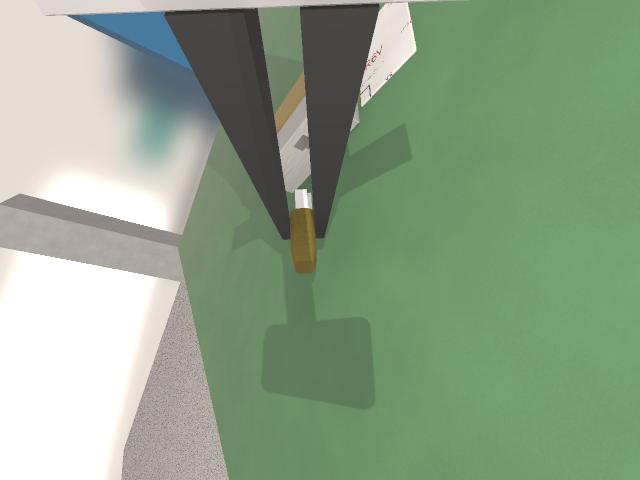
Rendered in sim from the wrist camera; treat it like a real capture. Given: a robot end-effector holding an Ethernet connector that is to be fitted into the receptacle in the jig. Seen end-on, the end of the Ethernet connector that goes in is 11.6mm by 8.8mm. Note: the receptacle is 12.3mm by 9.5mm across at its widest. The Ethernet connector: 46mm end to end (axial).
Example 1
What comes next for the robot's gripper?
Swing the Ethernet connector's rear end 2° away from the camera, pivoting on its leading end. Roll it 35° clockwise, as seen from its rear end. Shift the Ethernet connector 0.0009 m right and 0.0025 m away from the camera. Then guide it straight in.

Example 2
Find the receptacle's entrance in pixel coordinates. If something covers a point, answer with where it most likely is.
[302, 143]

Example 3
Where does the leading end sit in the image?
[301, 195]

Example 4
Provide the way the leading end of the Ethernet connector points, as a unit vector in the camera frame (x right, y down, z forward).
[-0.06, -0.84, 0.53]

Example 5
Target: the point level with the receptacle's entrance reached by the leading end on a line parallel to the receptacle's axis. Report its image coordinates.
[301, 140]
